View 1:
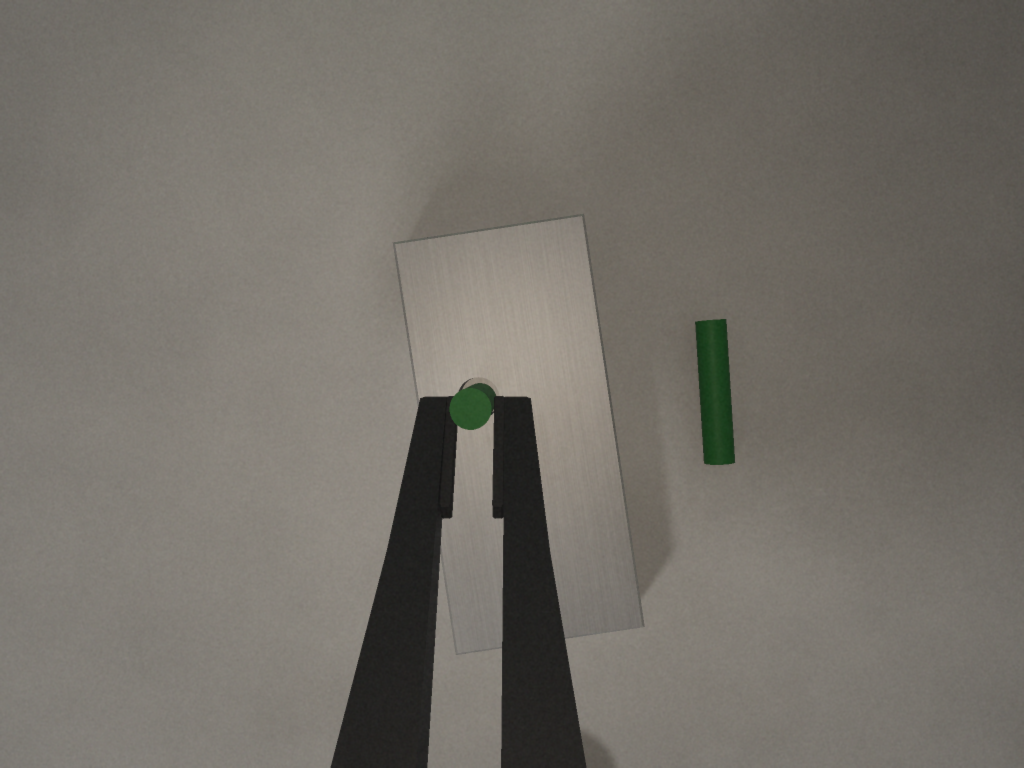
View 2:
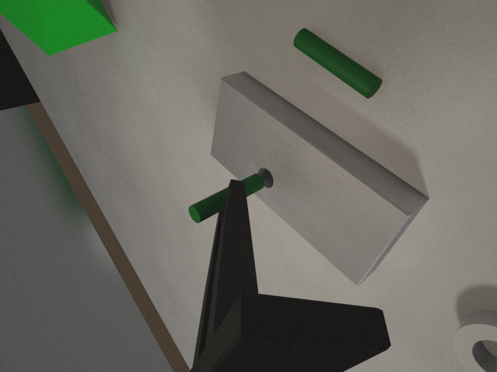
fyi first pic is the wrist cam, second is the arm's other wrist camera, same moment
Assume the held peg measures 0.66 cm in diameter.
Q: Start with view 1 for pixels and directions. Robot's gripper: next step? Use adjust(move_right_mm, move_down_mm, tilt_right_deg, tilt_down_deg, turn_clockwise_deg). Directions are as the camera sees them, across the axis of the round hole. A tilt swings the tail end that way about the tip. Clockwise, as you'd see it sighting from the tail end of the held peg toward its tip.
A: adjust(-0.5, -0.1, 0, 0, 0)
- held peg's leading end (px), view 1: (480, 399)
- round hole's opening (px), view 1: (478, 398)
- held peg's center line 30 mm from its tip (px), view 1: (470, 408)
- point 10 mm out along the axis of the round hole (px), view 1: (476, 400)
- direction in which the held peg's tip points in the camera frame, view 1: [0.01, -0.03, 1.00]
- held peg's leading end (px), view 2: (258, 181)
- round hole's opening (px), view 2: (265, 177)
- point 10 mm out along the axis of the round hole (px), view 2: (247, 187)
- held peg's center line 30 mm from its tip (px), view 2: (196, 213)
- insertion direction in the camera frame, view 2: [0.72, -0.37, 0.58]
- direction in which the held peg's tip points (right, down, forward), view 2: [0.72, -0.38, 0.58]
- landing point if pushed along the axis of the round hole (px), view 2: (266, 177)
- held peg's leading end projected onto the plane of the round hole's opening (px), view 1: (480, 398)
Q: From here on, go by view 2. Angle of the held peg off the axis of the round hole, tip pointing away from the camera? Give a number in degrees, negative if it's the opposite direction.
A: 0
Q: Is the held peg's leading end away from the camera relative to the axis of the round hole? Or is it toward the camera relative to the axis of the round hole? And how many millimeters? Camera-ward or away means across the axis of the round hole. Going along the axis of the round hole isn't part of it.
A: toward, 0.5 mm
